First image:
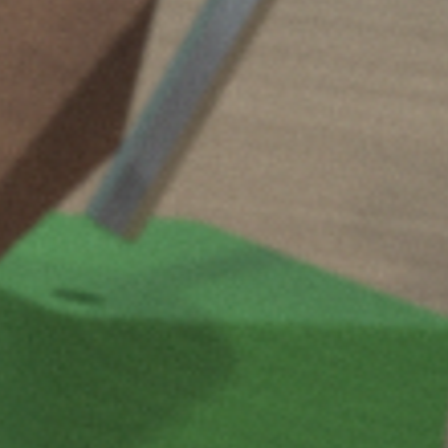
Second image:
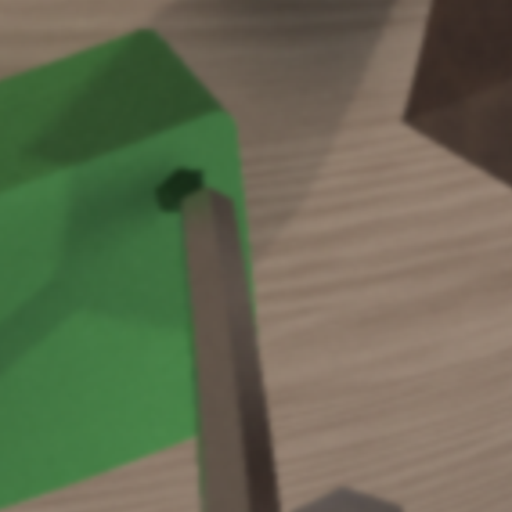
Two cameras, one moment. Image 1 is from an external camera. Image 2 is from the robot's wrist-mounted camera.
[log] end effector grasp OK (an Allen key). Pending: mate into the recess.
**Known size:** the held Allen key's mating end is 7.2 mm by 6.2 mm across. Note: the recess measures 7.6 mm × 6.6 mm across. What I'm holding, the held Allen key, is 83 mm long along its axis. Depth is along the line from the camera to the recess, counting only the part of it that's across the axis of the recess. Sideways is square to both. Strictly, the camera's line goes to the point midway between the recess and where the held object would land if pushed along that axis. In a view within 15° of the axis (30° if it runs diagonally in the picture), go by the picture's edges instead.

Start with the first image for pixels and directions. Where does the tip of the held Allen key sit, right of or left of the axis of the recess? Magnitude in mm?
right, 2.0 mm
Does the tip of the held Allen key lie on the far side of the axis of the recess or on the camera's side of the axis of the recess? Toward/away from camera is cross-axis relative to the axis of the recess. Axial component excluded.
camera's side
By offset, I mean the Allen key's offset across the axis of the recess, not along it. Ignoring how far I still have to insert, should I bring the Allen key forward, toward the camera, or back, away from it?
I should bring it back.
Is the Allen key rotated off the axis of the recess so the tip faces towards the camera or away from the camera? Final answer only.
towards
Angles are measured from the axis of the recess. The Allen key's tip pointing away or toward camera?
toward
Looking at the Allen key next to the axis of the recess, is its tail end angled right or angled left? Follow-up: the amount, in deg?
right, 21°
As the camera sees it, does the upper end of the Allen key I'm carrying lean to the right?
Yes
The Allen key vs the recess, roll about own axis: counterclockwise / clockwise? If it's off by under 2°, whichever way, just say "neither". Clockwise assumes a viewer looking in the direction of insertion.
clockwise
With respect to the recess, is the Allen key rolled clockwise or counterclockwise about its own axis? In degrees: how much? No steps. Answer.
clockwise, 13°
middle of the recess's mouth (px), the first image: (79, 297)
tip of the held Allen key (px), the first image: (108, 230)
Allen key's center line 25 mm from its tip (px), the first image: (216, 43)
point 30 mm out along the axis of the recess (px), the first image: (120, 45)
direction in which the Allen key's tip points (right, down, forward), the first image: [-0.50, 0.86, 0.12]
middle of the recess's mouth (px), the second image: (180, 190)
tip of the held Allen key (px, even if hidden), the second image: (205, 210)
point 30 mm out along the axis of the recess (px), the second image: (287, 340)
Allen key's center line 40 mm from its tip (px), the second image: (232, 435)
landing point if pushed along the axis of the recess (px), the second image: (177, 171)
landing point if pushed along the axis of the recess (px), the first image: (95, 303)
